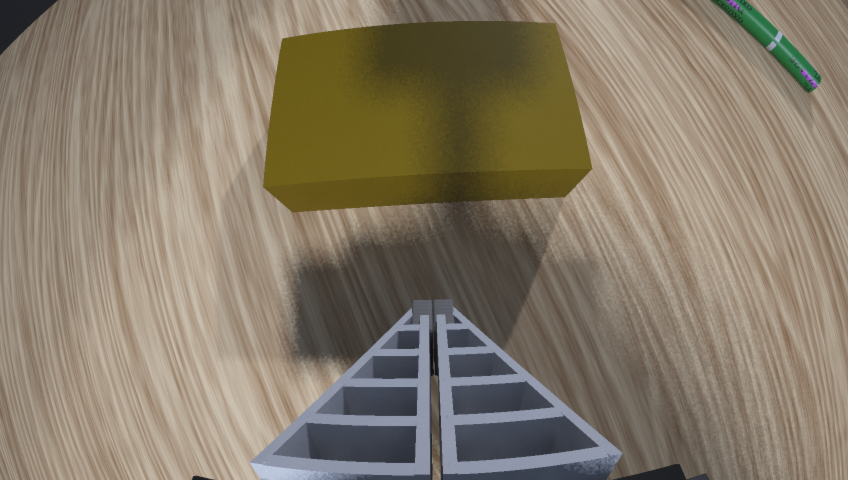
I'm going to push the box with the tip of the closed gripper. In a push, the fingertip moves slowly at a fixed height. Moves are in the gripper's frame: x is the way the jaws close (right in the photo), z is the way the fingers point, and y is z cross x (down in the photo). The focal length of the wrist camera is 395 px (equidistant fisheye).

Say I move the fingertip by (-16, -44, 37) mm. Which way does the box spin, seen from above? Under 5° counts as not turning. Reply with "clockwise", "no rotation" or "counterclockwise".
clockwise

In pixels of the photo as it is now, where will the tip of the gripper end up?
(381, 153)

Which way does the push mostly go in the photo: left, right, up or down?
up

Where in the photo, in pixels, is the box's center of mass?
(423, 110)
